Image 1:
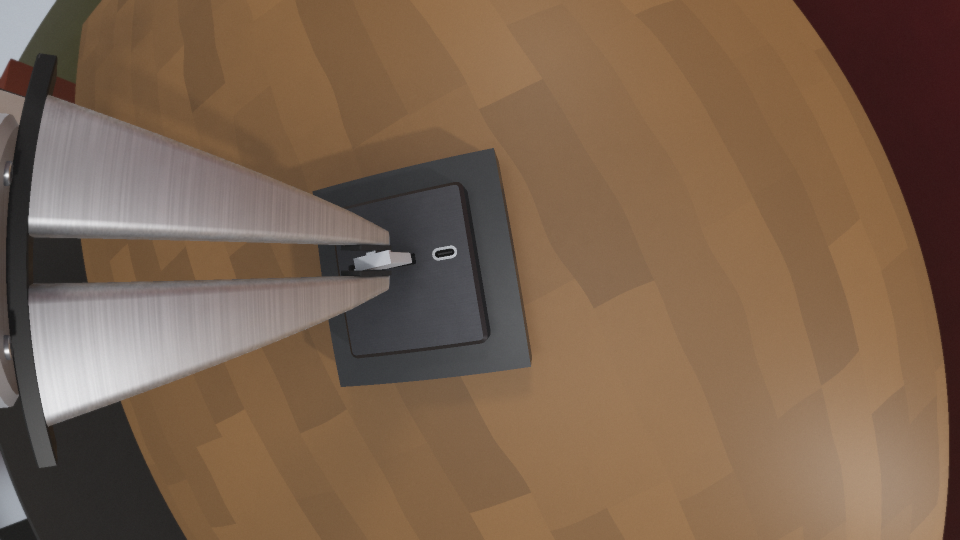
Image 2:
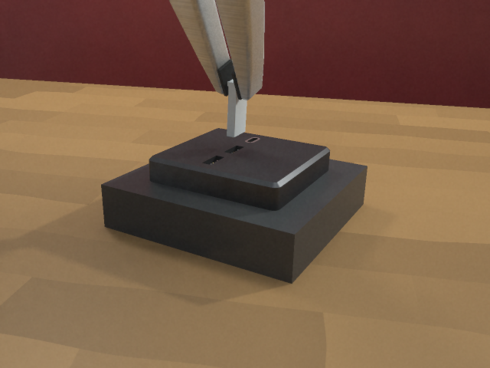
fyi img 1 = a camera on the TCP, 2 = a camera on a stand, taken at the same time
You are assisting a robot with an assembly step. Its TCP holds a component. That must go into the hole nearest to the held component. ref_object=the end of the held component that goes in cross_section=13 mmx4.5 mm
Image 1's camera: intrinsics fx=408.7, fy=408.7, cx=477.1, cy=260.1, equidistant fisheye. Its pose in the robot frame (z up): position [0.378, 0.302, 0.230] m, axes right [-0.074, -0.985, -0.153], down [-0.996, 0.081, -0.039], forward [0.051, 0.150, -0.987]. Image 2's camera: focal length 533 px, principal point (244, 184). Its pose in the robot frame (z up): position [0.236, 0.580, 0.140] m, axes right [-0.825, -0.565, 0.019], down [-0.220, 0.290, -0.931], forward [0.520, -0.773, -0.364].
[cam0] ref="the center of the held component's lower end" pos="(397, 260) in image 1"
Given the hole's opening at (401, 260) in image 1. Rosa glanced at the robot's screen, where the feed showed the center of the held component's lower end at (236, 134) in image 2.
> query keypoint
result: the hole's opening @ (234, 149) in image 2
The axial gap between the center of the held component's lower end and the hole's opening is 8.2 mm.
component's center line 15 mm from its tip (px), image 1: (384, 261)
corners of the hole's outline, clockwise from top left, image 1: (387, 258), (414, 252), (416, 263), (388, 268)
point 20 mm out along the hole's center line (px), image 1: (385, 259)
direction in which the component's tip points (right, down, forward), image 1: [0.15, 0.00, 0.99]
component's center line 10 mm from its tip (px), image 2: (237, 115)
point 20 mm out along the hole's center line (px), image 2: (234, 111)
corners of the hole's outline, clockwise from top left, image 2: (223, 152), (236, 145), (244, 146), (231, 153)
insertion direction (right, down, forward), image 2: [-0.02, 0.93, 0.36]
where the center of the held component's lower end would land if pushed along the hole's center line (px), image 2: (235, 149)
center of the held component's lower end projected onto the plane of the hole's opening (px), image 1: (403, 261)

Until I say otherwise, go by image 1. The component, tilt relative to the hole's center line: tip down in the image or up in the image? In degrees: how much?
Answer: 2° up

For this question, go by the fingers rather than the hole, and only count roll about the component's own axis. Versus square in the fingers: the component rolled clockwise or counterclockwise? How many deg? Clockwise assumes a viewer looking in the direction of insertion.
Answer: 12° counterclockwise

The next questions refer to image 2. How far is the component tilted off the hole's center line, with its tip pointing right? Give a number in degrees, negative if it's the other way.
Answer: -2

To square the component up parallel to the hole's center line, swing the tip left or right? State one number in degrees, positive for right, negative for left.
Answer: +2

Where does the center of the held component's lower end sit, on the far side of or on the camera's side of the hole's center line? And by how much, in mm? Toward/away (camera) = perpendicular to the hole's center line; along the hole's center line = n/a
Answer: 0.6 mm to the far side
